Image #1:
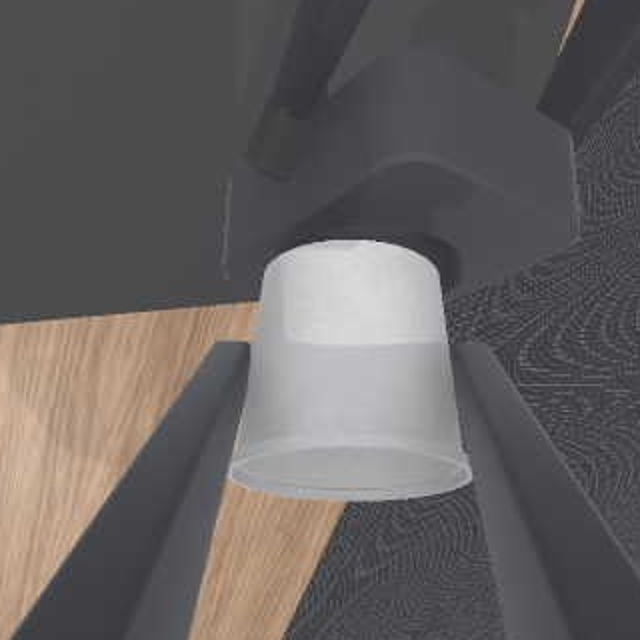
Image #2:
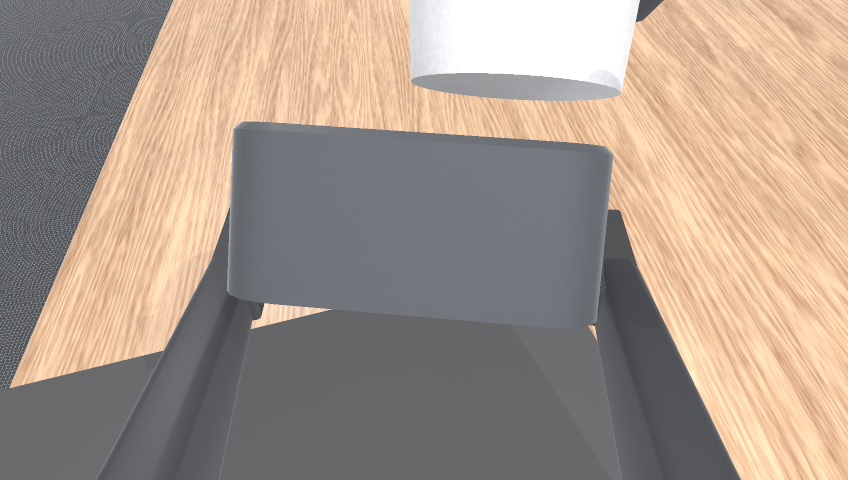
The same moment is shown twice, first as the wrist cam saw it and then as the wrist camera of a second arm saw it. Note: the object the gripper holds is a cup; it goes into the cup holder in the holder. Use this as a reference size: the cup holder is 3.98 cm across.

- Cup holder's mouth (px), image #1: (368, 272)
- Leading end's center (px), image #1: (351, 281)
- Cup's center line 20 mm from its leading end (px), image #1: (350, 382)
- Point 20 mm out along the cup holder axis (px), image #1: (368, 363)
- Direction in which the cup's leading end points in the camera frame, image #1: [0.00, -0.94, 0.35]
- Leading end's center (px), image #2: (513, 88)
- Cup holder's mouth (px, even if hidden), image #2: (438, 143)
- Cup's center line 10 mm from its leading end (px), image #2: (519, 23)
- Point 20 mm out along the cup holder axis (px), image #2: (446, 25)
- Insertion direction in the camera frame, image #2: [-0.07, 0.99, 0.11]
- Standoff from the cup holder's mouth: 9.0 mm
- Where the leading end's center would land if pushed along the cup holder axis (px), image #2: (509, 146)
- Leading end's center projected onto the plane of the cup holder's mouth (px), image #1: (352, 238)
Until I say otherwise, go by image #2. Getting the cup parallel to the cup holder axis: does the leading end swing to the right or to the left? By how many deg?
0°
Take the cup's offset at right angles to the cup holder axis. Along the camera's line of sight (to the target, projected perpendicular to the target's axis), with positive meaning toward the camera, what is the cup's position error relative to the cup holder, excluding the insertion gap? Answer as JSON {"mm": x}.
{"mm": 9.5}
